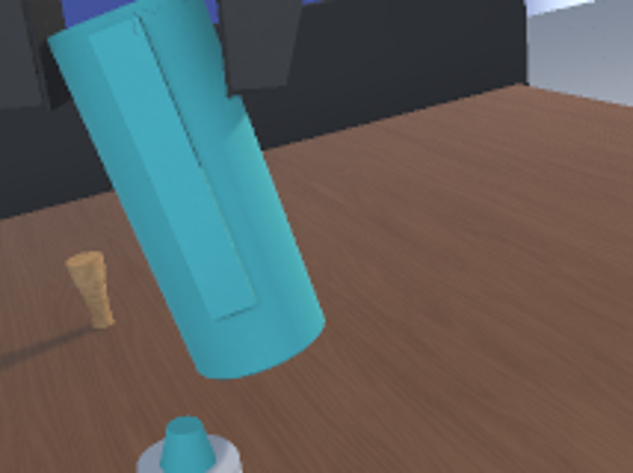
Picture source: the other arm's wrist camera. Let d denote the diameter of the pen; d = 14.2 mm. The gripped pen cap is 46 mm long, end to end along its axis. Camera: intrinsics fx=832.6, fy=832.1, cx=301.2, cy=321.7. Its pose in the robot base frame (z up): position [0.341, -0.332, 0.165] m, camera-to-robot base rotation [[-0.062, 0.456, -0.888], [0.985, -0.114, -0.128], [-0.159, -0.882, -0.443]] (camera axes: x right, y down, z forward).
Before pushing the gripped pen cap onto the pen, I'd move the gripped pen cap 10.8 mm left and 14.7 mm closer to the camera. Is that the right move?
No. Swing the gripped pen cap's back end 17 deg right and 5 deg closer to the camera, pivoting on its leading end. Then make that move, and push it straight on.

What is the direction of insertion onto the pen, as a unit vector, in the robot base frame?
[0.03, -0.12, -0.99]

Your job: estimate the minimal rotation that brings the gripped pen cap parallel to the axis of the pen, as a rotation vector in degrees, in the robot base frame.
[-18, 1, -1]

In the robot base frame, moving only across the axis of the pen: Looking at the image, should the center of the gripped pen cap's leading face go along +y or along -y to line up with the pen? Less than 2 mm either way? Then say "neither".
-y

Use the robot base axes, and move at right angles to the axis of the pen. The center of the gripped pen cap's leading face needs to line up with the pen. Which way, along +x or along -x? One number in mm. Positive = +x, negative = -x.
+16.4

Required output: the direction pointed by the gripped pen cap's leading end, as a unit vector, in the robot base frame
[0.05, 0.19, -0.98]
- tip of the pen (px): (184, 425)
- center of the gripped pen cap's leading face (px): (260, 343)
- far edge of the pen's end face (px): (184, 416)
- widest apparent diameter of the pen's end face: 35 px
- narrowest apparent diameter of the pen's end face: 18 px
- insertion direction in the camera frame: [0.04, 0.90, 0.43]
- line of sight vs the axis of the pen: 58 deg
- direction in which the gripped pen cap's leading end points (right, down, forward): [0.34, 0.87, 0.37]
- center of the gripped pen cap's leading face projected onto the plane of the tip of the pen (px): (262, 362)
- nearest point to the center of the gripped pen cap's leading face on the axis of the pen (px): (181, 404)
